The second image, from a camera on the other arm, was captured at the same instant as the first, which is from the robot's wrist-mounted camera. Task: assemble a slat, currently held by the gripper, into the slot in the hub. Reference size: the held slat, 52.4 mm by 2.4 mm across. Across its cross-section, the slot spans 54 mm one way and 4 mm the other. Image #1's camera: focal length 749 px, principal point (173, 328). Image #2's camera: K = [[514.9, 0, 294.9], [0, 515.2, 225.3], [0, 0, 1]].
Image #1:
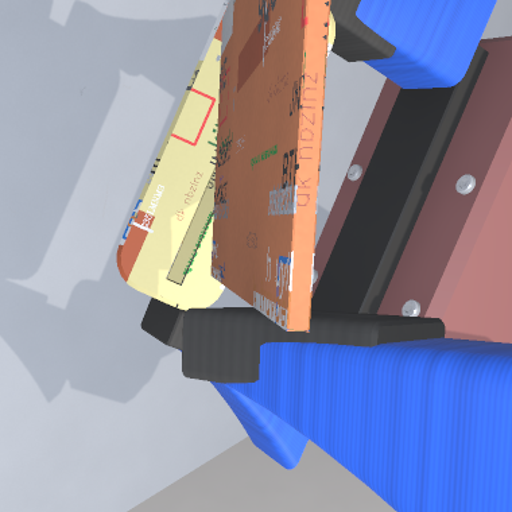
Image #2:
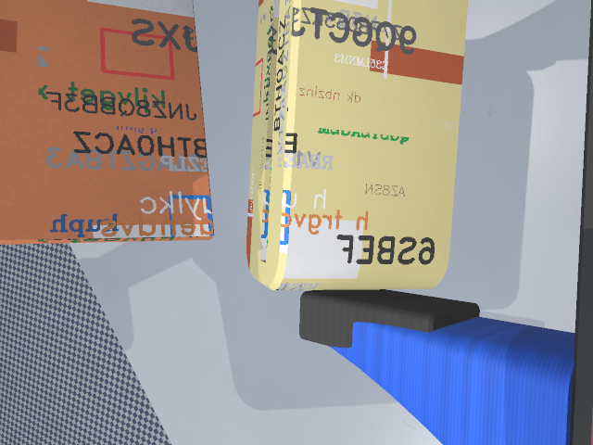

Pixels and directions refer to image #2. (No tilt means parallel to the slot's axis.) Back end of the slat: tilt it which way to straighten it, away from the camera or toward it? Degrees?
Away from the camera, 4°

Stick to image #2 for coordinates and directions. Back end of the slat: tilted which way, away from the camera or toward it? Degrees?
Toward the camera, 4°

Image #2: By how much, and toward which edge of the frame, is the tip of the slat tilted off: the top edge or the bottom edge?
2° toward the top edge

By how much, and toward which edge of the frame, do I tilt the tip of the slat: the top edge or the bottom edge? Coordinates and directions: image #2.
2° toward the bottom edge

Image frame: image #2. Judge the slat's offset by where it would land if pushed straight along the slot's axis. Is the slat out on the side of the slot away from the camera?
Yes

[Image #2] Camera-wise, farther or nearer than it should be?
Farther

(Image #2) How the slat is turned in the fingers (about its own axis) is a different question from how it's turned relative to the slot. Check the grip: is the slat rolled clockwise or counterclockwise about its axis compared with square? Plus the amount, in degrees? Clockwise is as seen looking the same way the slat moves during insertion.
0°

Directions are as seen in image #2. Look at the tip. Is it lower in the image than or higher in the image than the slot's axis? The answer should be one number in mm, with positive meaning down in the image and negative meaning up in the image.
-2.1

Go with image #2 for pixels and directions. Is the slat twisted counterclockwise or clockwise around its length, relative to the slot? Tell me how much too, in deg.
Counterclockwise, 22°

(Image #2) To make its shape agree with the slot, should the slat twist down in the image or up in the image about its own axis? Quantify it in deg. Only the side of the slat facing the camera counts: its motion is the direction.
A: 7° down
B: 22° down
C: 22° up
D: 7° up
B
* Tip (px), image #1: (222, 150)
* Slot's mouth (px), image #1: (221, 173)
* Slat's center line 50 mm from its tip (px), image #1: (260, 116)
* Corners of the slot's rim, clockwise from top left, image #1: (262, 58), (279, 65), (181, 286), (165, 279)
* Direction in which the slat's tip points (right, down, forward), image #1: [-0.05, -0.14, 0.99]
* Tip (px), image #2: (201, 105)
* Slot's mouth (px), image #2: (270, 123)
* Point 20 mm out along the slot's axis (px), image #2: (164, 112)
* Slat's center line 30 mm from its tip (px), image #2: (22, 90)
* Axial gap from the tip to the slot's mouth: 13.2 mm
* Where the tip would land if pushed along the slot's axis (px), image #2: (268, 112)
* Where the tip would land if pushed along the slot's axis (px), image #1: (218, 160)
